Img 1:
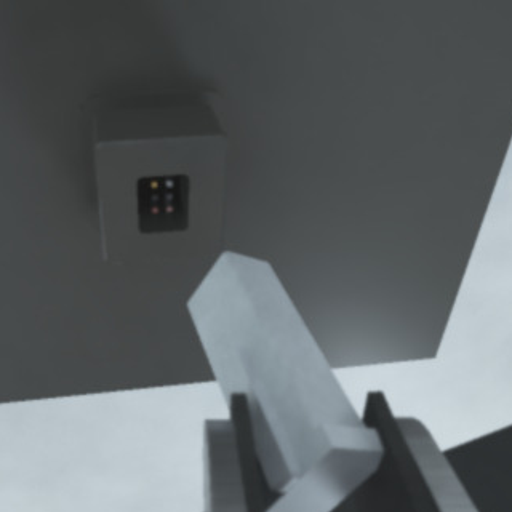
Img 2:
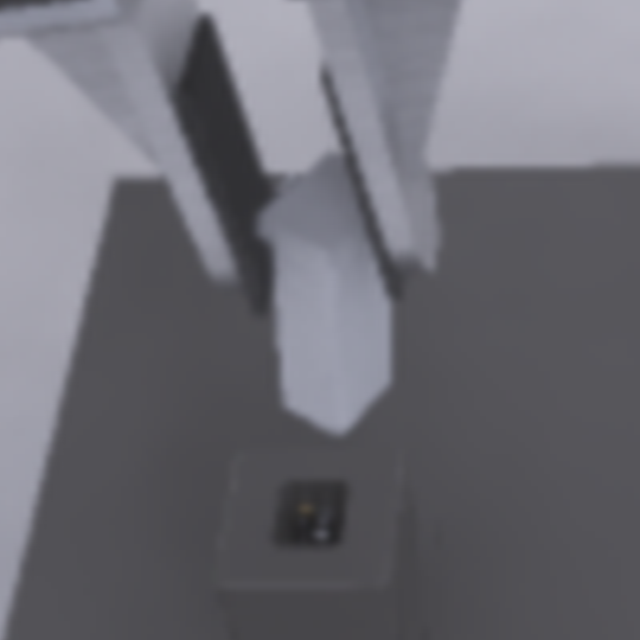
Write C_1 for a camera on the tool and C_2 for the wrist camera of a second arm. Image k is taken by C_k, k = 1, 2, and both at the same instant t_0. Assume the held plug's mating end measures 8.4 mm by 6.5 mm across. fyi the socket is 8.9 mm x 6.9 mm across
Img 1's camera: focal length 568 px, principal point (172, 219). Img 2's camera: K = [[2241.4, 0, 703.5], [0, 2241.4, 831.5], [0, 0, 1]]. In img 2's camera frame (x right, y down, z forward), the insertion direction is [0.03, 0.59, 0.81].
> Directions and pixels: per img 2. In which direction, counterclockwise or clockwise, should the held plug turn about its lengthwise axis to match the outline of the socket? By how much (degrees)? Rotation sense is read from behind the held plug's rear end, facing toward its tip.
29° counterclockwise
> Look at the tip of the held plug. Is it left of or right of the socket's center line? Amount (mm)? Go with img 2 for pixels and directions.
4.9 mm right
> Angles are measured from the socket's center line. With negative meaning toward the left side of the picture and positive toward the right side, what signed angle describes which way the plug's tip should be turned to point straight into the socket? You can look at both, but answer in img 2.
+6°
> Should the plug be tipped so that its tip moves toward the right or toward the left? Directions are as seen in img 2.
Its tip should move toward the right.
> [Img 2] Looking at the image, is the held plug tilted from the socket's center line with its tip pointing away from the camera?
Yes
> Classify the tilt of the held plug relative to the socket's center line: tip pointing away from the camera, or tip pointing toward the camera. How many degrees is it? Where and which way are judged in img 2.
7° away
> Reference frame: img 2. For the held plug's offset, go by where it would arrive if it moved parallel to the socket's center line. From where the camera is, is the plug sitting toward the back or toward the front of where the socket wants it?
front
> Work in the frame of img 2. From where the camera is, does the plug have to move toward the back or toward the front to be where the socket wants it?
back
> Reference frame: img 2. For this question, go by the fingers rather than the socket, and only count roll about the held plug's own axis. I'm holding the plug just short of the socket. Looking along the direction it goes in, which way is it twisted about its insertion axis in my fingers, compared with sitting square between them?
Clockwise
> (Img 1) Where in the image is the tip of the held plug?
(227, 283)
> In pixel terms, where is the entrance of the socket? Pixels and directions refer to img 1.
(163, 204)
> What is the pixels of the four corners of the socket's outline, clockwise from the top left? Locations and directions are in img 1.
(136, 177), (189, 173), (188, 230), (138, 234)
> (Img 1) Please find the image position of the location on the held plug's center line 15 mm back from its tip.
(282, 395)
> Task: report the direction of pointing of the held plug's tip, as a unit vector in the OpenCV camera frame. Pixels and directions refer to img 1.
[-0.26, -0.60, 0.76]
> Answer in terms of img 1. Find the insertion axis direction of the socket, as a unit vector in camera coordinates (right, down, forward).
[-0.12, -0.54, 0.83]
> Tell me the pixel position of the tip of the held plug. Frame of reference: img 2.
(337, 393)
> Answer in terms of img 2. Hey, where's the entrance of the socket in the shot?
(310, 513)
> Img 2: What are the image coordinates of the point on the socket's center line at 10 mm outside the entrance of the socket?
(293, 438)
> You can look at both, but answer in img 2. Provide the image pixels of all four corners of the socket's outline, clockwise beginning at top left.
(280, 481), (350, 480), (341, 545), (270, 547)
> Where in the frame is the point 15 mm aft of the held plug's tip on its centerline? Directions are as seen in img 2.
(332, 275)
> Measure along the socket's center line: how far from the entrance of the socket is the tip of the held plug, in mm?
16.3 mm
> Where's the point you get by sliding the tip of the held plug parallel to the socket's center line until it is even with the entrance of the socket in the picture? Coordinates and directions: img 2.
(364, 517)
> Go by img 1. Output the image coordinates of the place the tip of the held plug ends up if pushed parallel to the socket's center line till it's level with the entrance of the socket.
(202, 206)
